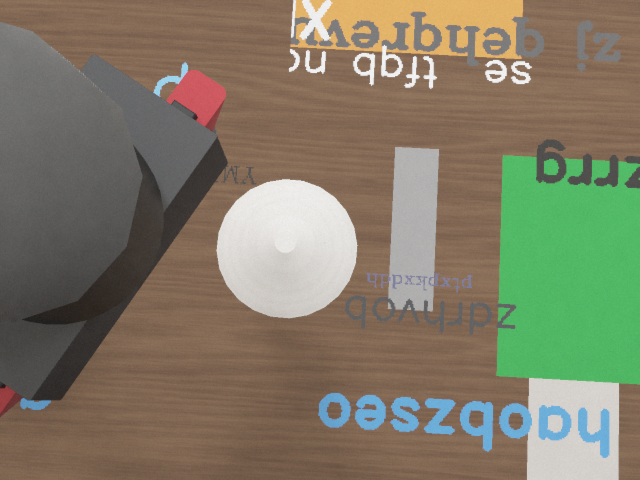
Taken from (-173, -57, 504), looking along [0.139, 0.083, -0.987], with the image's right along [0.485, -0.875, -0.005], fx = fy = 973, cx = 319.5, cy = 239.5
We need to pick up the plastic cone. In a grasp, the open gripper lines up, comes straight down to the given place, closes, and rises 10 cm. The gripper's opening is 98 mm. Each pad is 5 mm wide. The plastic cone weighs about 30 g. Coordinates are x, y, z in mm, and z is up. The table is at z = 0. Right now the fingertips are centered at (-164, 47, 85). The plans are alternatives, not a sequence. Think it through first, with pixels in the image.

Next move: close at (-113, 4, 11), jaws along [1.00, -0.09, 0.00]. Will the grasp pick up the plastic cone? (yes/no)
Open fingertips: (222, 316) and (330, 160)
Their height above the table: 11 mm
Way in: clear.
The fingers overlap it by 8 mm from their tips.
They meet a corner or a slope.
That's too steep for friction to hold.
Answer: no

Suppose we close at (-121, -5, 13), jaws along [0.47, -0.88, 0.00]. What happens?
Open fingertips: (188, 257) and (380, 261)
Their height above the table: 13 mm
Way in: clear.
The fingers overlap it by 6 mm from their tips.
They meet a corner or a slope.
That's too steep for friction to hold.
Answer: It slips out of the fingers as they lift.
